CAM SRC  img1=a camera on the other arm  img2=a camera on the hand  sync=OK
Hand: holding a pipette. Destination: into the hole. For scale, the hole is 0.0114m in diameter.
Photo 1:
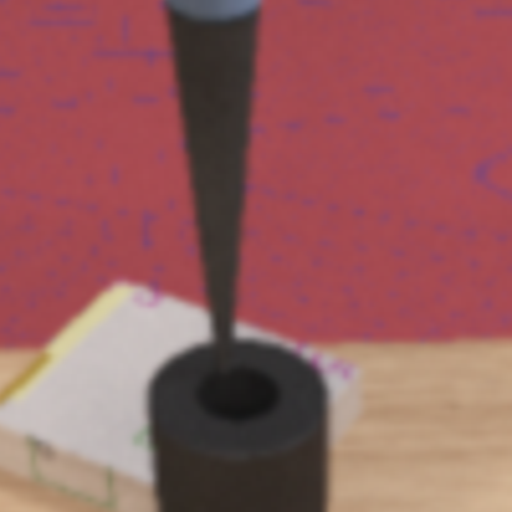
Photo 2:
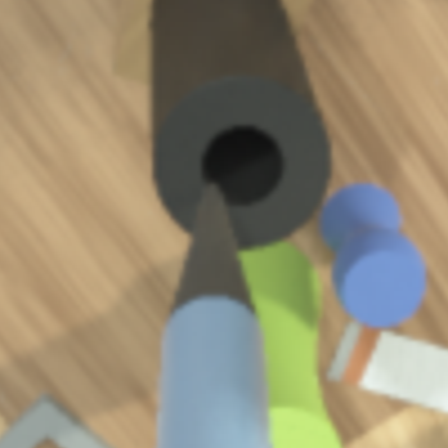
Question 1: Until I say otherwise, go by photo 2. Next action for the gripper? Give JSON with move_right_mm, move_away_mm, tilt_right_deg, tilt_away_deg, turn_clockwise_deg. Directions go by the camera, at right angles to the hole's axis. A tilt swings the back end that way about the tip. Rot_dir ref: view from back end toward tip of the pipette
{"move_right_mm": 4.6, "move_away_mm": -2.9, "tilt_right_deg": 2, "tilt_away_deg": 0, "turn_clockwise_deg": 0}
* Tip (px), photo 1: (223,368)
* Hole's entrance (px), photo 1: (238,393)
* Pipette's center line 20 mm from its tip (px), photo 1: (220,241)
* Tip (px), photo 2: (212,191)
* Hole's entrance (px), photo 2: (242,166)
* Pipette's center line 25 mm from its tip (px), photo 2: (212,256)
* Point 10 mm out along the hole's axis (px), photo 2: (246,189)
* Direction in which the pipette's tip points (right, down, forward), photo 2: [0.02, -0.48, 0.88]
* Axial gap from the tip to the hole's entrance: 0.0002 m
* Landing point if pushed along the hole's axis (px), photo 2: (212,191)
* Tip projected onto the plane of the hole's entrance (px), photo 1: (223,369)
